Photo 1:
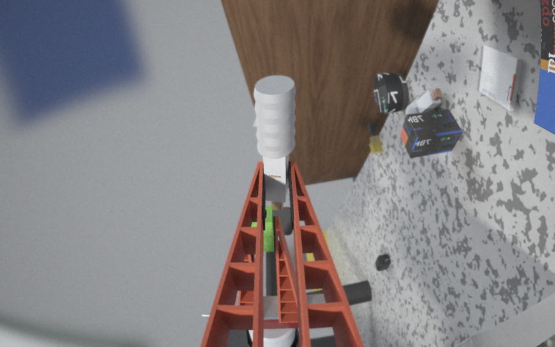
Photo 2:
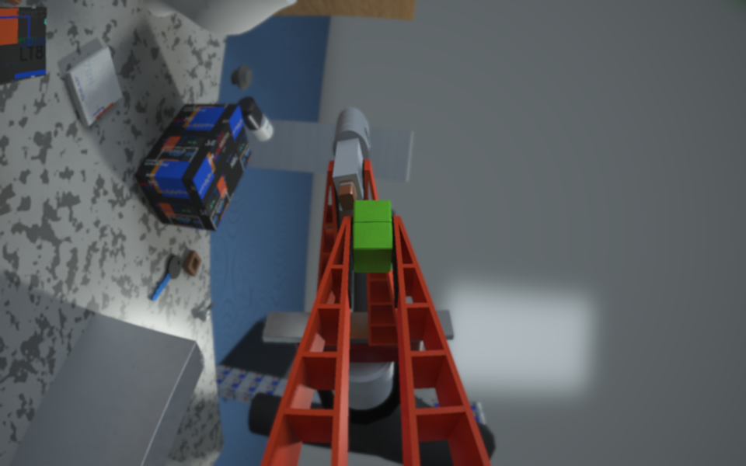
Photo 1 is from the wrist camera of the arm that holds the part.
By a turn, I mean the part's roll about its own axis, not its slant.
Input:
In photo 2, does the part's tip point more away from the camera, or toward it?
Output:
toward

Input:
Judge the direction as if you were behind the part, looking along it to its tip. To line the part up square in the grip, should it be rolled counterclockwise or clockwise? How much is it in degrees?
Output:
counterclockwise, 9.3 degrees

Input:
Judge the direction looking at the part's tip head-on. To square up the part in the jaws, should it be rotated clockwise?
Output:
yes
